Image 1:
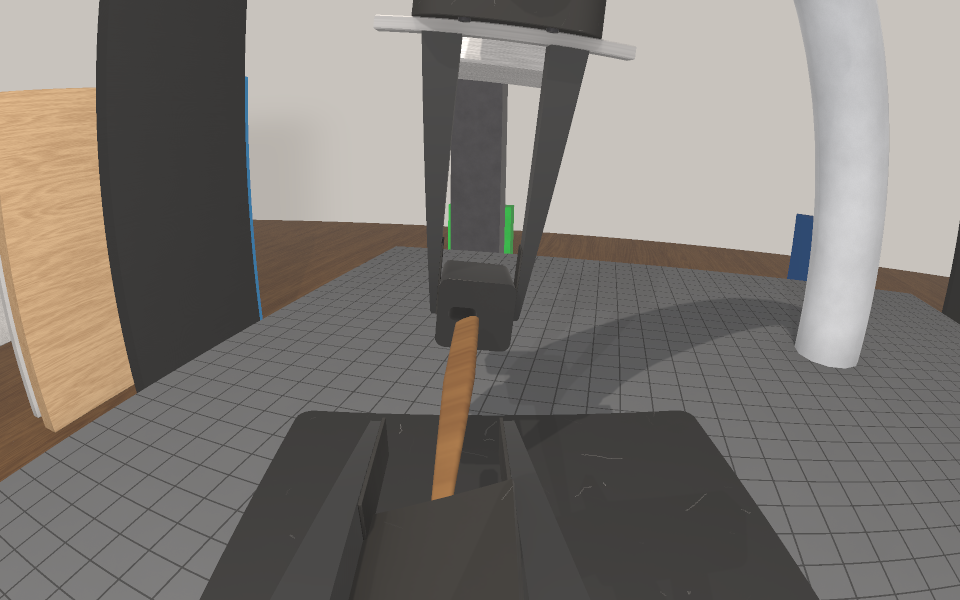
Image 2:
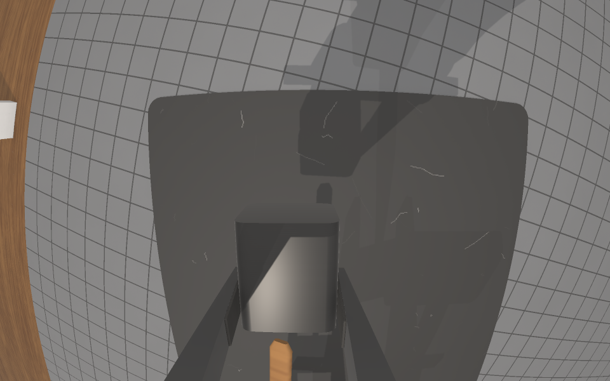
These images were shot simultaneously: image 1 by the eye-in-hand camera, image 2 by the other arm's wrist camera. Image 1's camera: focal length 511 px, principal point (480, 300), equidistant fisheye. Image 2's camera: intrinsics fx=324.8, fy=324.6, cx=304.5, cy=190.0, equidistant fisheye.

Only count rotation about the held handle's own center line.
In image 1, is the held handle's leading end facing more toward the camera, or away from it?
Away
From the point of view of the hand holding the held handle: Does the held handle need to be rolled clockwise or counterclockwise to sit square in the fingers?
Clockwise
